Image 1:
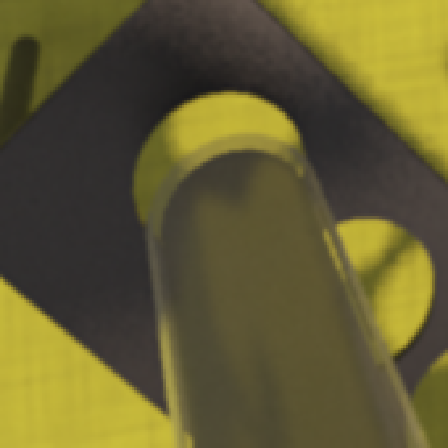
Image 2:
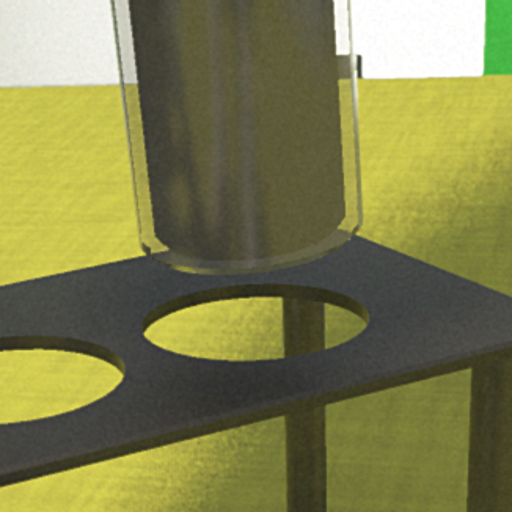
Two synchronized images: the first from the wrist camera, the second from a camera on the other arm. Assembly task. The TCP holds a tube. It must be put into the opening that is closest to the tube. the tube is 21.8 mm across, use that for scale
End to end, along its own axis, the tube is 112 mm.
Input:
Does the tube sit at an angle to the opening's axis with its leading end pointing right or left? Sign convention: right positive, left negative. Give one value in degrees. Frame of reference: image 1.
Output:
-2.6

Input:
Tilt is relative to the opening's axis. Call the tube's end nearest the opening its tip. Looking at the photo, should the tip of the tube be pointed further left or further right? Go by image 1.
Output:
It should be pointed further right.

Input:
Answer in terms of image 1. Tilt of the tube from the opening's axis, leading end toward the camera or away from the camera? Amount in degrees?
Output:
Toward, 2.7 degrees

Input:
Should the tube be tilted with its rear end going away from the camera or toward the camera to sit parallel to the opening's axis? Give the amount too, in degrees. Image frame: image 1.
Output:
Toward, 2.7 degrees
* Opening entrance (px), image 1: [220, 177]
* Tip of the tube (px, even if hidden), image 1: [234, 212]
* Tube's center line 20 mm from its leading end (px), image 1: [264, 322]
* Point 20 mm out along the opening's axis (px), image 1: [237, 269]
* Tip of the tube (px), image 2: [250, 238]
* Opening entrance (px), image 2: [253, 319]
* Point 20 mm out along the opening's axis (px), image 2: [248, 121]
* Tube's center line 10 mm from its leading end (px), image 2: [241, 138]
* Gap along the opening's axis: 8.7 mm
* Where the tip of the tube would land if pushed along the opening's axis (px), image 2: [252, 322]
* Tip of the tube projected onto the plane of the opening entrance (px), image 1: [227, 176]
